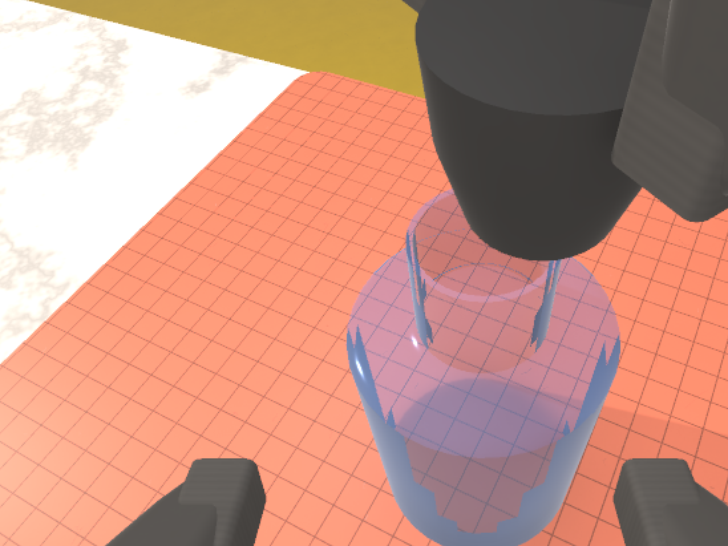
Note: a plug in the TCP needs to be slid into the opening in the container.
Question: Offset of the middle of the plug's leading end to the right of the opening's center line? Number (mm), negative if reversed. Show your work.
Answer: Leading end at (539, 201), opening at (484, 238)
Gap along the axis ≈ 27.8 mm
Pushed straight in, it lands at (523, 320)
Its miss has a component of 45.6 px to the right
Scale that way ≈ 5.6 px/mm
Offset = 45.6 / 5.6 = 8.1 mm
So: 8.1

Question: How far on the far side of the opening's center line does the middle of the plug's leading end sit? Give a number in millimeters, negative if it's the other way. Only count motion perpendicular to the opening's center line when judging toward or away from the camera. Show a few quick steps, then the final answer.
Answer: Leading end at (539, 201), opening at (484, 238)
Gap along the axis ≈ 27.8 mm
Pushed straight in, it lands at (523, 320)
Its miss has a component of 78.9 px nearer to the camera
Scale that way ≈ 4.37 px/mm
Offset = 78.9 / 4.37 = 18.1 mm
So: -18.1

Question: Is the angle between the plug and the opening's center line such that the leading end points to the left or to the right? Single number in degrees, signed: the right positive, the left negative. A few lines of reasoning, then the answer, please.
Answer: Leading end at (539, 201)
20 mm back along its center line: (554, 62)
If it were straight, that would be at (558, 60)
The difference has a component of 3.7 px to the left
At about 9.79 px/mm, that's 3.7 / 9.79 = 0.4 mm
Its back end leans asin(0.4 / 20) = 1° that way, so its leading end points to the right
So: 1

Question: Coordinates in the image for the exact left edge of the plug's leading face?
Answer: (463, 198)

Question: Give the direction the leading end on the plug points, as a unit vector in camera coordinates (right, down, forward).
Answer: [0.06, 0.55, 0.83]

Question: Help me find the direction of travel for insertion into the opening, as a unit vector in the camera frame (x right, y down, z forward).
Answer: [0.04, 0.56, 0.83]

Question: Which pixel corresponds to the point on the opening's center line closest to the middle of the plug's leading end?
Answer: (487, 112)
